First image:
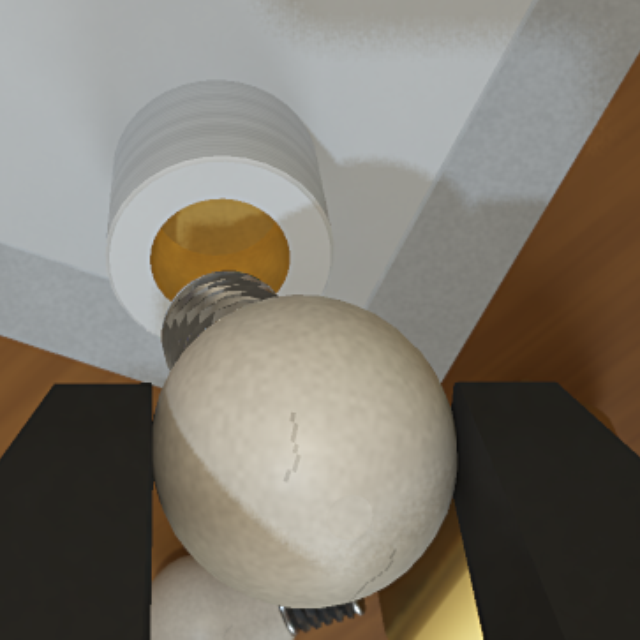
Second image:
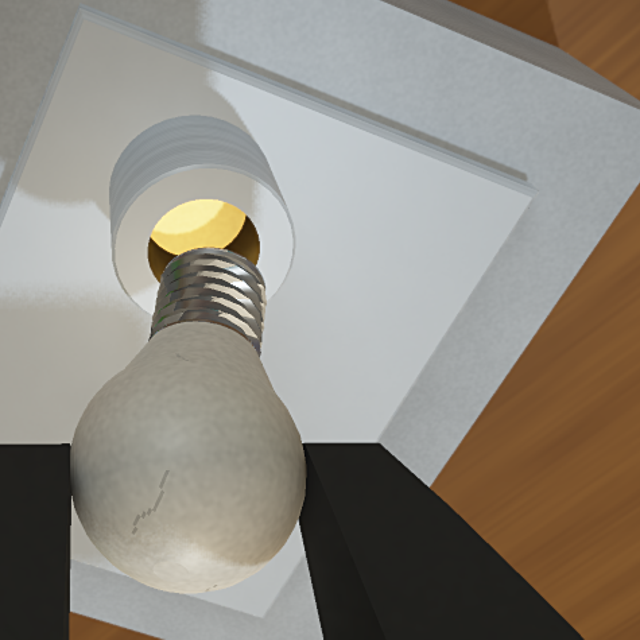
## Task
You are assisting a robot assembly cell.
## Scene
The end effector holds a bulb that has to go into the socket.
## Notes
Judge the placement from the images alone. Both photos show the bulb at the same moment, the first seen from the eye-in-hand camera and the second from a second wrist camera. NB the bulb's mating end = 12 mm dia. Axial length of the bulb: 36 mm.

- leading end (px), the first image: (223, 331)
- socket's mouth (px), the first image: (220, 260)
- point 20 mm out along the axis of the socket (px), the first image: (227, 385)
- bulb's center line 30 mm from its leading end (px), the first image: (320, 474)
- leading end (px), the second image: (213, 284)
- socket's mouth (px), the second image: (203, 251)
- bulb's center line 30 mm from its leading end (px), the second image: (180, 509)
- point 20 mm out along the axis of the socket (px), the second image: (223, 336)
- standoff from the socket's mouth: 10.6 mm
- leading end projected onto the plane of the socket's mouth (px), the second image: (204, 243)
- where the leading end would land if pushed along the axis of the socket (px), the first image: (219, 268)

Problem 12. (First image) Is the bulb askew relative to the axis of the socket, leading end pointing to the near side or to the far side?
far side

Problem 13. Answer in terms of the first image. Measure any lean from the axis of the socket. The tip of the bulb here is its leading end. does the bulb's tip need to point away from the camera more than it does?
no

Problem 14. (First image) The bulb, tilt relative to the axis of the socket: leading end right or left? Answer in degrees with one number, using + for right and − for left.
-11.8

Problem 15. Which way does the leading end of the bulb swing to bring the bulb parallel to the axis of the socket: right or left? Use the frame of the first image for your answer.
right

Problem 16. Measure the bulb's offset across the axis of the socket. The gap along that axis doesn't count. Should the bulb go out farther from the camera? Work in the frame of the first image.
No

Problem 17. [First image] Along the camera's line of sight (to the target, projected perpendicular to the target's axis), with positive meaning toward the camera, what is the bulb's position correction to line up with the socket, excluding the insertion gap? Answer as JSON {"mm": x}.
{"mm": 1.0}

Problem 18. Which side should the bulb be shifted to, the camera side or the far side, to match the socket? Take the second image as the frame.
The far side, 1.0 mm.

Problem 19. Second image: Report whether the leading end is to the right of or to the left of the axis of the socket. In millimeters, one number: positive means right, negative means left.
0.2

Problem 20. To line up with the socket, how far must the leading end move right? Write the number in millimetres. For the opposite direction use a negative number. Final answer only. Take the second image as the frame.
-0.2
